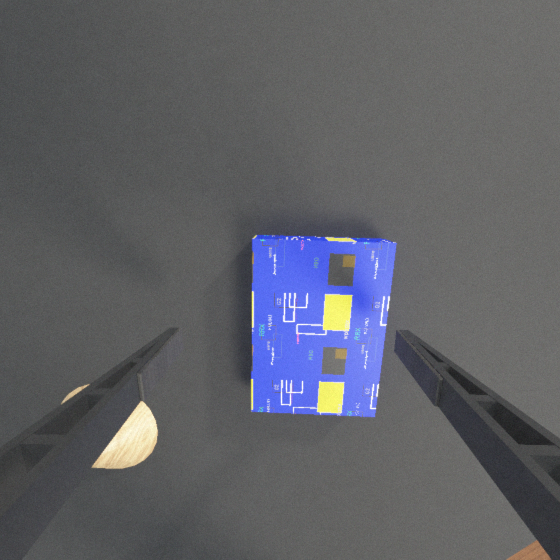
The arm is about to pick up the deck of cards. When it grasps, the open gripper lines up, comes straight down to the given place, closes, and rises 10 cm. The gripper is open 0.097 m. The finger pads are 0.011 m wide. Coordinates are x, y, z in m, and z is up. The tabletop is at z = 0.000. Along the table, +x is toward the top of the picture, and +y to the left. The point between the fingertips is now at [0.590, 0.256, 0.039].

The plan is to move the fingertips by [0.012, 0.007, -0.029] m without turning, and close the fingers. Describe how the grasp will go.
A finger hits the deck of cards on the way in.
